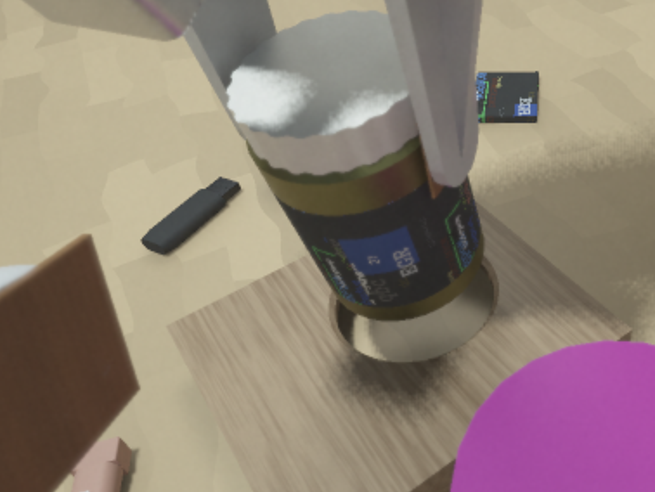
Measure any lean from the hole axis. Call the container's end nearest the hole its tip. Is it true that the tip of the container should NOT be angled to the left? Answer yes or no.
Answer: no
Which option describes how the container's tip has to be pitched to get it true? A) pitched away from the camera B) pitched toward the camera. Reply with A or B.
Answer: B
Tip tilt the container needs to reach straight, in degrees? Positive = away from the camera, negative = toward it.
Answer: -6°
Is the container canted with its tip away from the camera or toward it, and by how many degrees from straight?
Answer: Tip away from the camera, 6°
